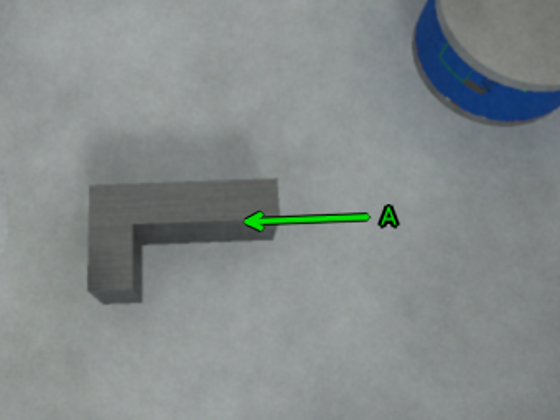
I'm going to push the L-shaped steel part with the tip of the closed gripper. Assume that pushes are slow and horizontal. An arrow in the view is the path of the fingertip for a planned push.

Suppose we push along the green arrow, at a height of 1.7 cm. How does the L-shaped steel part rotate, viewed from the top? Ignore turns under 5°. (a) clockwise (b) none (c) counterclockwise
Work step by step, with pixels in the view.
The push goes from [366, 217] to [247, 221].
In the view, it goes mostly left.
The center of mass is at [168, 227].
The push's line passes through the center of mass.
Pushing left, through the center of mass, slides it with almost no turn.
Answer: b
